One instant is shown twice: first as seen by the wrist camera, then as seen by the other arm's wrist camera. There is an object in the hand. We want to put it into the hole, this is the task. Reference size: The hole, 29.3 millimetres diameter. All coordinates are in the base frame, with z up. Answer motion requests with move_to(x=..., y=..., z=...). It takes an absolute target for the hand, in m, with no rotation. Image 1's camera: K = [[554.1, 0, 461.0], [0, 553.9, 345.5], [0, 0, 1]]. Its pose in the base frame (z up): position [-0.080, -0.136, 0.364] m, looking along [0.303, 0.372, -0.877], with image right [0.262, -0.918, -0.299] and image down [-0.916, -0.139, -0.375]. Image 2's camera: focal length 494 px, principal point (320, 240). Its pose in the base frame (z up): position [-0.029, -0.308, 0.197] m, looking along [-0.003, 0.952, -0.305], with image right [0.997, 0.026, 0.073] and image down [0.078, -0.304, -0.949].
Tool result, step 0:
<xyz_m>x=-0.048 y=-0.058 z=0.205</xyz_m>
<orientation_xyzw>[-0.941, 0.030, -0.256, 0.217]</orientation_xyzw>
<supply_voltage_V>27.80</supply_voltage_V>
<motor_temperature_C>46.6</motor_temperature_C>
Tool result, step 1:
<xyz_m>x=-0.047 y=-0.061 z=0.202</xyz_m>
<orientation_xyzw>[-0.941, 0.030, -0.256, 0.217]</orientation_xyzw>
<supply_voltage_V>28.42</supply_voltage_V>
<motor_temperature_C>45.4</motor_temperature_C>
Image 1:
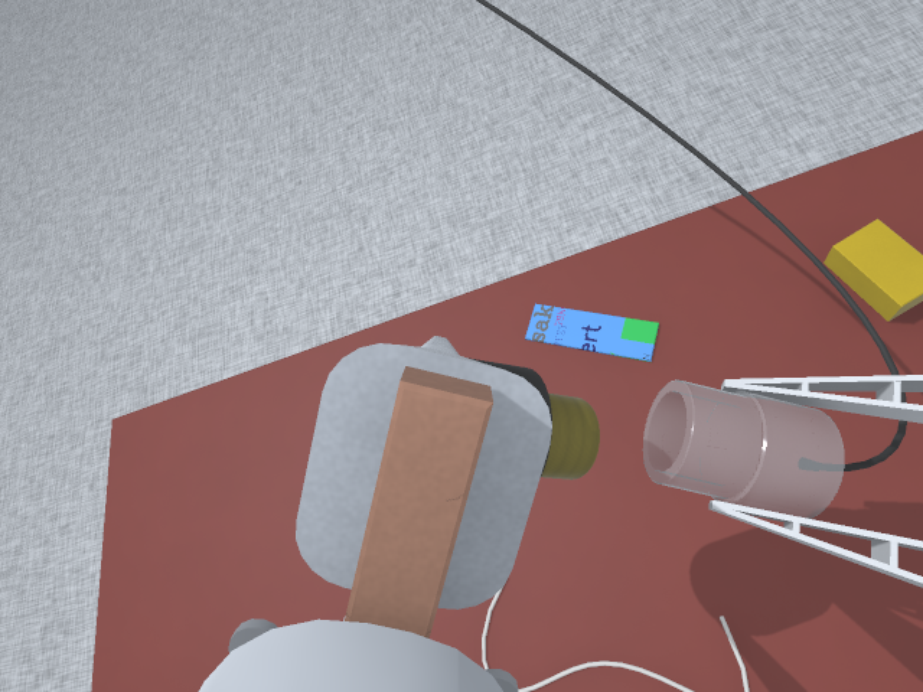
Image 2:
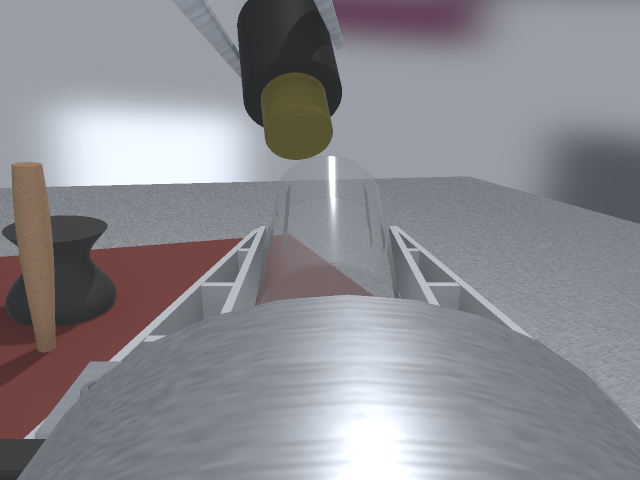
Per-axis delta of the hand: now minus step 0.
x=0.001 y=-0.003 z=-0.003

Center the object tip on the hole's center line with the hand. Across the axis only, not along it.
move_to(x=-0.036, y=-0.059, z=0.198)
